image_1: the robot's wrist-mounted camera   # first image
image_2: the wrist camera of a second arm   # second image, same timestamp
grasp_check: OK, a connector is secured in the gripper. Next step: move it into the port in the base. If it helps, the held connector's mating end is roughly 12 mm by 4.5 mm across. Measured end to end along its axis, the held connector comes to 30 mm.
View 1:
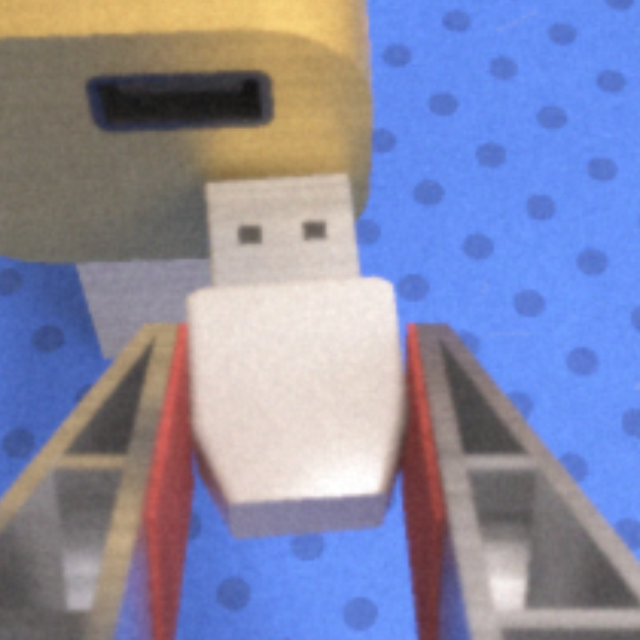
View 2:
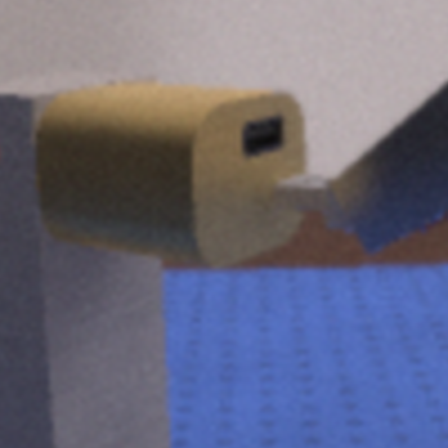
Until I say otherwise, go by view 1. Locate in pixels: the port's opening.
x=181, y=101

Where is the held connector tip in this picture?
x=277, y=192

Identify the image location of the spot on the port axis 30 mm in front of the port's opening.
x=177, y=450

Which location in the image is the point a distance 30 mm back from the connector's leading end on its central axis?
x=307, y=516

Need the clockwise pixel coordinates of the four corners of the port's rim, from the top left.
x=96, y=83, x=259, y=77, x=262, y=119, x=106, y=124

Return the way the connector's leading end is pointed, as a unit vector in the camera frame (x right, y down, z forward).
[-0.08, -0.90, 0.44]

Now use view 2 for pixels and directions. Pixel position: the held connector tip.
x=287, y=190

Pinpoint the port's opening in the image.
x=264, y=136

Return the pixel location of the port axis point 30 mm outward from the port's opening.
x=408, y=148

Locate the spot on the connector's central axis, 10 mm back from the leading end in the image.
x=333, y=194

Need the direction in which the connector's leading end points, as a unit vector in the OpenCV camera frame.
[-0.89, -0.05, 0.46]

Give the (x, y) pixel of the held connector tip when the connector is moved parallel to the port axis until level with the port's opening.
x=285, y=190

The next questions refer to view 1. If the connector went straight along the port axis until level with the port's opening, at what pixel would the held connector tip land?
x=277, y=187

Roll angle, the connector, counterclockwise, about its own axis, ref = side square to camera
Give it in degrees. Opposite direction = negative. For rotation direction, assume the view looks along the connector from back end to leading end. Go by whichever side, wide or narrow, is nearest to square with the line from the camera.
-2

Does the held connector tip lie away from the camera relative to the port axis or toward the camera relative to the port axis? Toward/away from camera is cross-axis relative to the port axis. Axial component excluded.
away

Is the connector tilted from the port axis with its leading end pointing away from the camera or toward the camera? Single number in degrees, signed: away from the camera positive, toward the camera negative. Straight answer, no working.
1

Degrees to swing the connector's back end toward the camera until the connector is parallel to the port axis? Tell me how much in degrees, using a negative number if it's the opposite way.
-1

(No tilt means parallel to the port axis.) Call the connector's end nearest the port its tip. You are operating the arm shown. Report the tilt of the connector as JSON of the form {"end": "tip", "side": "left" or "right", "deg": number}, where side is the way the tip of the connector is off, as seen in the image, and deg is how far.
{"end": "tip", "side": "left", "deg": 3}

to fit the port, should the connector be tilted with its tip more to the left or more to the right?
right

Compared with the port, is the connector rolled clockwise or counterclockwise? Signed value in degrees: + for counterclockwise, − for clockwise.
-1

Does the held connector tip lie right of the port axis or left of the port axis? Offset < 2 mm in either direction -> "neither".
right

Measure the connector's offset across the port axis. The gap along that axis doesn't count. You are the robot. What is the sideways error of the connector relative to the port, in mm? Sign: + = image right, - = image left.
+7.7 mm

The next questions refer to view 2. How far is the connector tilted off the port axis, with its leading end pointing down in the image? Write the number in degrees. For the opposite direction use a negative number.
1
